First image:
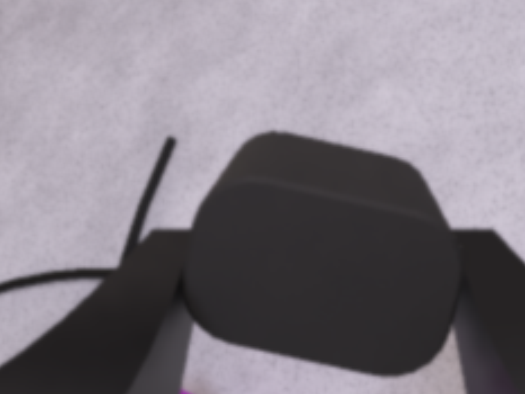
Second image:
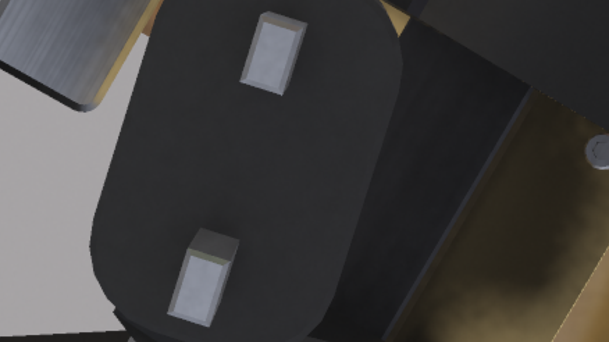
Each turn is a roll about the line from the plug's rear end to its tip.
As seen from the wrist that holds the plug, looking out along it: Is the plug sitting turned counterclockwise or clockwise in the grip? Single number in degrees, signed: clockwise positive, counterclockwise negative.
13

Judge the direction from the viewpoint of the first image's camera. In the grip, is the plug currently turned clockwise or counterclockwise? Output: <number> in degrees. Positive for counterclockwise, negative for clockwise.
-13

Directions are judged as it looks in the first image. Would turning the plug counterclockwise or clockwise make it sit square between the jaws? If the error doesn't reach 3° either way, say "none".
counterclockwise

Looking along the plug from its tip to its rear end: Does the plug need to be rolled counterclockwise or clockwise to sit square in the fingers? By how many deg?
clockwise, 13°
